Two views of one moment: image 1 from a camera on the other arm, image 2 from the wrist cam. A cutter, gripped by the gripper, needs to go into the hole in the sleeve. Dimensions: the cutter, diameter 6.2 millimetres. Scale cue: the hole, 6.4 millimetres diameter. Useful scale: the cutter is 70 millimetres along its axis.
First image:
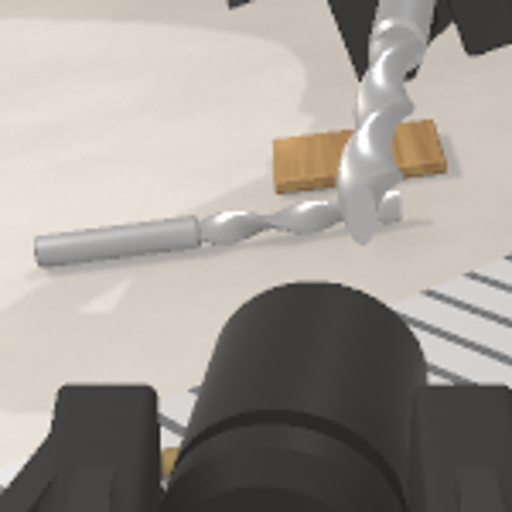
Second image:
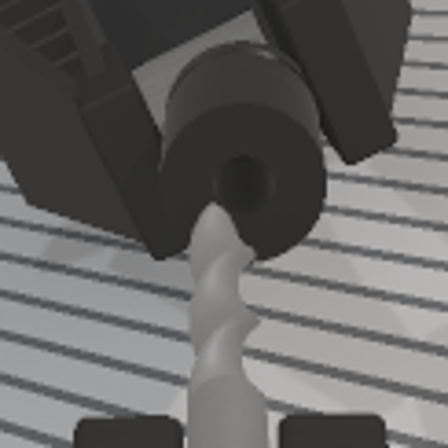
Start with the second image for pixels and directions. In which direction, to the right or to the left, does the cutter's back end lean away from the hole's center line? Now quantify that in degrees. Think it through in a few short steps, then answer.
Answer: Leading end at (221, 232)
30 mm back along its center line: (225, 362)
If it were straight, that would be at (222, 367)
The difference has a component of 3.4 px to the right
At about 12.21 px/mm, that's 3.4 / 12.21 = 0.3 mm
Its back end leans asin(0.3 / 30) = 1° that way, so its leading end points to the left
Answer: right, 1°
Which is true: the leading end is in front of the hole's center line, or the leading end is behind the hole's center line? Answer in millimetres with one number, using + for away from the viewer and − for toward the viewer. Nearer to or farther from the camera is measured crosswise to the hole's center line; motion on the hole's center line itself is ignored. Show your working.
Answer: The second image: leading end at (221, 232), hole at (243, 185)
The first image: leading end at (361, 215), hole at (319, 377)
Let g be the gap along the axis, d the offset away from the second image's camera, and s the offset to the right in the second image
s ≈ -2.3 mm
In the second image it looks 4.4 mm out along the axis: 0.34 g + 0.94 d + 0.02 s = 4.4
In the first image it looks 15.1 mm out along the axis: 0.55 g - 0.69 d - 0.48 s = 15.1
Solving: g = 21.6 mm, d = -3.1 mm
Answer: -3.1
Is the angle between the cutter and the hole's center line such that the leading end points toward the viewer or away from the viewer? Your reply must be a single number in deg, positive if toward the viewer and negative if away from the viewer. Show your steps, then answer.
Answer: If it were straight, the cutter would be seen about 21° from end-on
It's seen about 20° from end-on
Its back end leans 21 - 20 = 1° toward the viewer, so its leading end points away from the viewer
Answer: -1
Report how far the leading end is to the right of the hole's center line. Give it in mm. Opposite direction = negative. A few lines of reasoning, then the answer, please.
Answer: Leading end at (221, 232), hole at (243, 185)
Gap along the axis ≈ 21.8 mm
Pushed straight in, it lands at (221, 157)
Its miss has a component of 21.5 px to the left
Scale that way ≈ 9.4 px/mm
Offset = 21.5 / 9.4 = 2.3 mm
Answer: -2.3
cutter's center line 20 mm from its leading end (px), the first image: (381, 121)
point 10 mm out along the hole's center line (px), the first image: (335, 316)
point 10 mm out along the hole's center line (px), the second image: (244, 219)
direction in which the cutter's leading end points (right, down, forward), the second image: [-0.01, -0.50, 0.87]
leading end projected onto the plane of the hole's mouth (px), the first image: (330, 338)
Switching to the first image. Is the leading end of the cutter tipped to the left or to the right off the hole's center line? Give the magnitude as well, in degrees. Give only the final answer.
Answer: right, 1°
